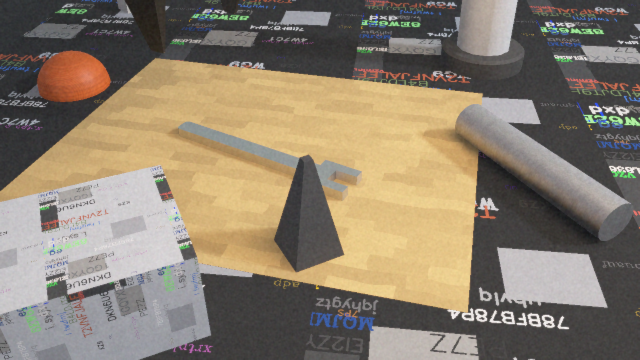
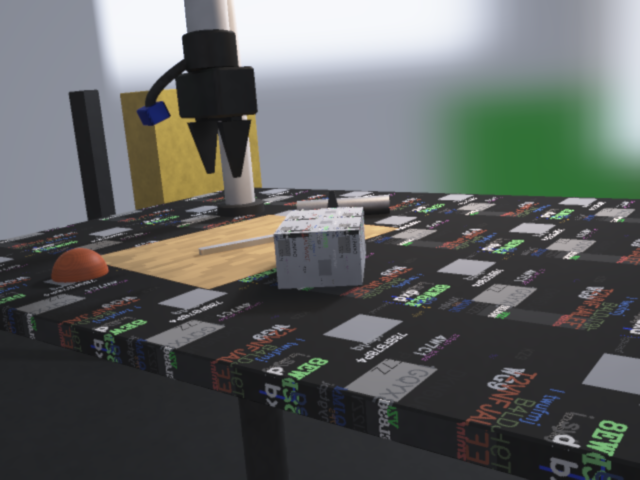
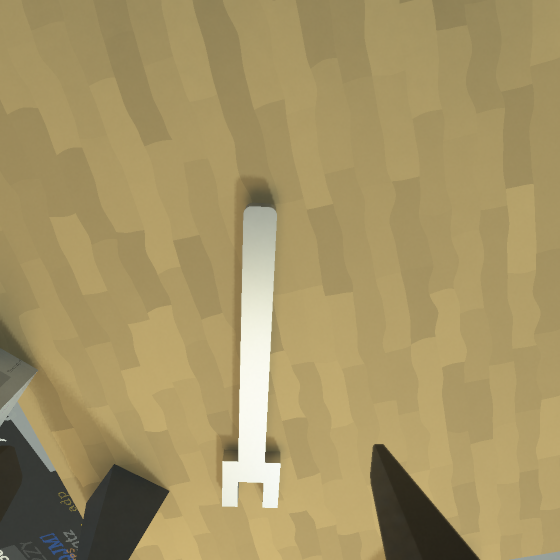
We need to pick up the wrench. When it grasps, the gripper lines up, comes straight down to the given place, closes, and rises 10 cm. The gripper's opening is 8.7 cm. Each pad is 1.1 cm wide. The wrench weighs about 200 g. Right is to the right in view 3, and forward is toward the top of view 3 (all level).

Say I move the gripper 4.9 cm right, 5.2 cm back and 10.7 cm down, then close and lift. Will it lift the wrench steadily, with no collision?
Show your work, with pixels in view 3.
Open fingertips: (248, 383) and (412, 382)
Their height above the table: 0.3 cm
Way in: a finger hits the wrench at (248, 396).
Answer: No.
